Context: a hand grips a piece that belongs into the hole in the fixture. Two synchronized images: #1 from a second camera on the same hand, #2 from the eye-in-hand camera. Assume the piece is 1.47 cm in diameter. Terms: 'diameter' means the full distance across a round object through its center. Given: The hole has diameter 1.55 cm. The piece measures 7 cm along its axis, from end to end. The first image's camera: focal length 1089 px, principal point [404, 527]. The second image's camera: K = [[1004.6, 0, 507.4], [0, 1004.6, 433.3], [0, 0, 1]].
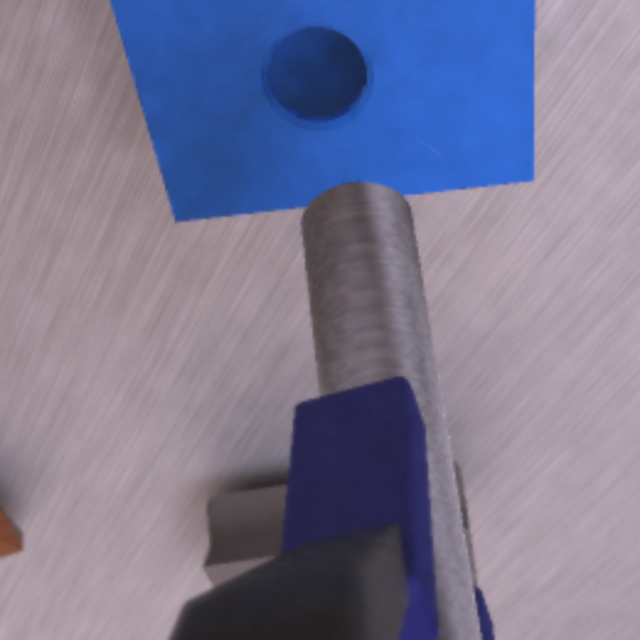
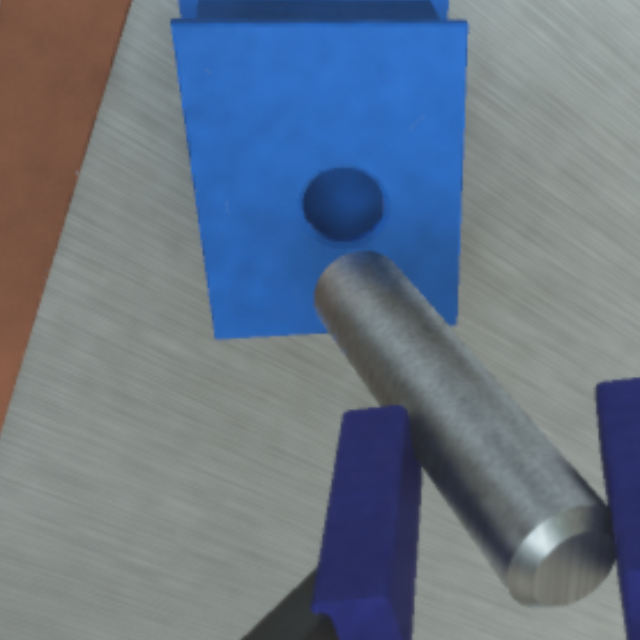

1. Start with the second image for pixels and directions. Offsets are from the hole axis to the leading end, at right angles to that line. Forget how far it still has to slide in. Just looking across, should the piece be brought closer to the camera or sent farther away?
farther away

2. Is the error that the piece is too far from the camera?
No

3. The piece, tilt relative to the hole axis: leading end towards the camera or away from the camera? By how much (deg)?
0 degrees

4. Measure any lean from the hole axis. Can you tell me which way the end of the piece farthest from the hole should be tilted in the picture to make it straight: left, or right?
Left

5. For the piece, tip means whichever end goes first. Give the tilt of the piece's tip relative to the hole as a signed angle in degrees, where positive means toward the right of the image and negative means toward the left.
-15°
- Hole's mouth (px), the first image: [317, 79]
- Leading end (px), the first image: [355, 210]
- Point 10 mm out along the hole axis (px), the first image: [318, 113]
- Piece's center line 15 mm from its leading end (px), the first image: [367, 303]
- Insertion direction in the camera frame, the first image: [-0.07, -0.77, 0.64]
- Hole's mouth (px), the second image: [344, 208]
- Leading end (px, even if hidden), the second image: [354, 288]
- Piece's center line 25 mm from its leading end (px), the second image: [416, 366]
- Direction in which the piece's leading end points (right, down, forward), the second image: [-0.45, -0.55, 0.70]
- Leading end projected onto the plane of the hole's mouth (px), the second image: [336, 185]
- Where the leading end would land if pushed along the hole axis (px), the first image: [346, 68]
